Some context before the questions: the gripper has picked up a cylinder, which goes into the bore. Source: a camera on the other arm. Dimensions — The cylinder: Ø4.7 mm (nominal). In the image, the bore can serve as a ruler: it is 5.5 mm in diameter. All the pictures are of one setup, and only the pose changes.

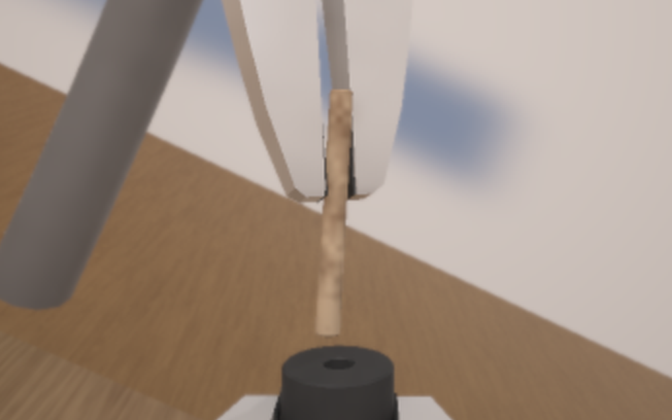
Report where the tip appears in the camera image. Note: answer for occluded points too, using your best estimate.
[327, 333]

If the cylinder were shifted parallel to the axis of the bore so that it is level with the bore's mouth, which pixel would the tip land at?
[327, 349]

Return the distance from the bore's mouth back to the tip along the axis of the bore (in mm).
2.8

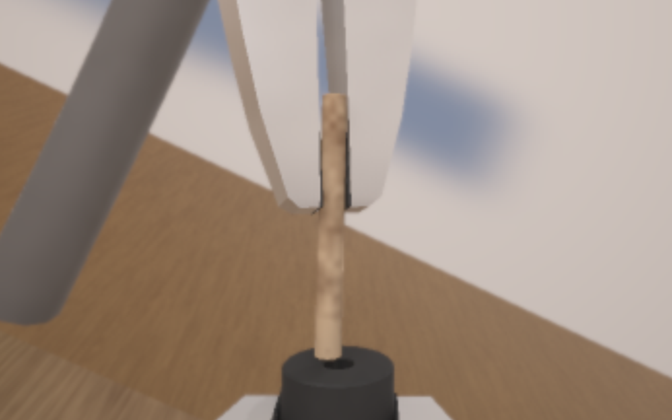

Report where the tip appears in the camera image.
[328, 357]

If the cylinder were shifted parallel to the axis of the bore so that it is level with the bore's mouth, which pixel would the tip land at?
[327, 365]

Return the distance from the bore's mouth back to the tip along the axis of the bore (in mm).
1.4

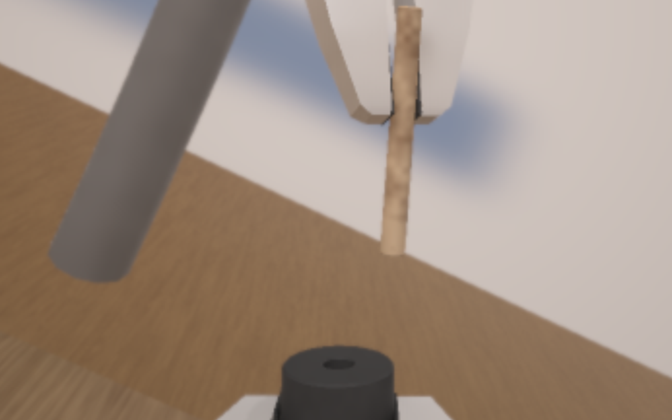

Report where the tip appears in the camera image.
[392, 253]

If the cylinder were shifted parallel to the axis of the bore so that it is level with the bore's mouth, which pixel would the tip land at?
[391, 358]

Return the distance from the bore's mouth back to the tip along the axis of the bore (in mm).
18.1

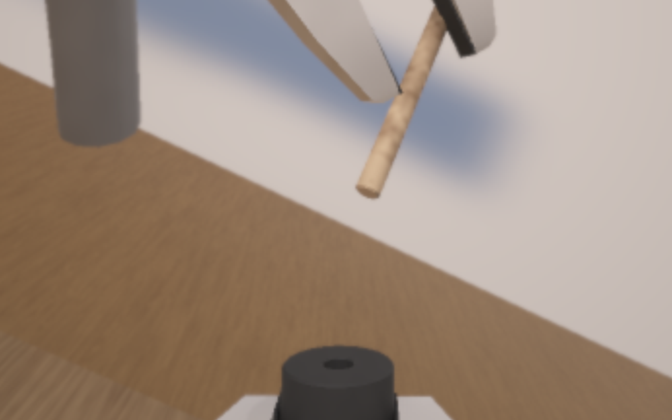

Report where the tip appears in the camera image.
[366, 193]

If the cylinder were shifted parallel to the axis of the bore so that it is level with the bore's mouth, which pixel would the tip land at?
[364, 369]

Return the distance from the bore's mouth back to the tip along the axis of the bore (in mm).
29.2

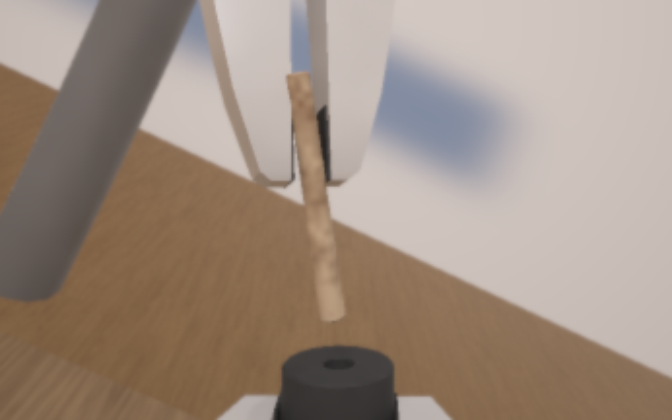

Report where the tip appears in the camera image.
[333, 318]

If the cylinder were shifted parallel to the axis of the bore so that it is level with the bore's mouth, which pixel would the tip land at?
[332, 355]

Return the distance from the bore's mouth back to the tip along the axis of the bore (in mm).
6.2

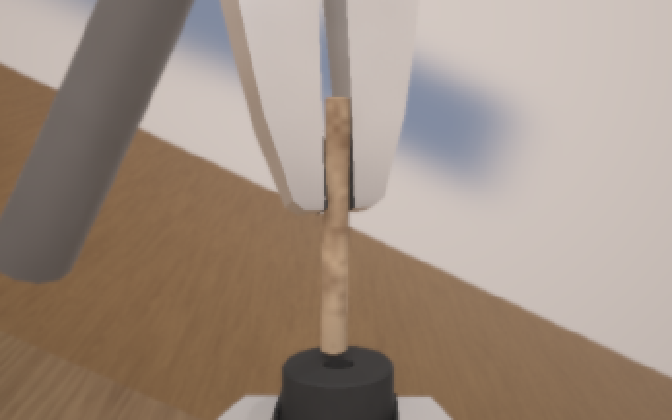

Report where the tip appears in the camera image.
[333, 350]

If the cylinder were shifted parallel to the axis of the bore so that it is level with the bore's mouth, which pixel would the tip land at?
[333, 356]

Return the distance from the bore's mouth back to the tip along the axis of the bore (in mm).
0.9

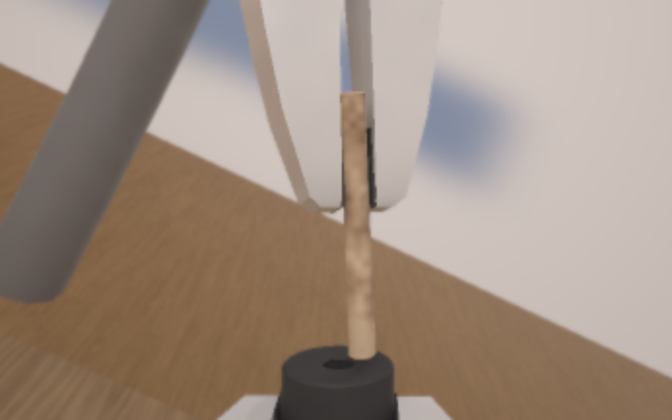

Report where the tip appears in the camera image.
[362, 355]

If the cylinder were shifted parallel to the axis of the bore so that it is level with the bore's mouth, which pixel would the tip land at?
[362, 366]

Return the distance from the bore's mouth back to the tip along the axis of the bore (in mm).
1.7
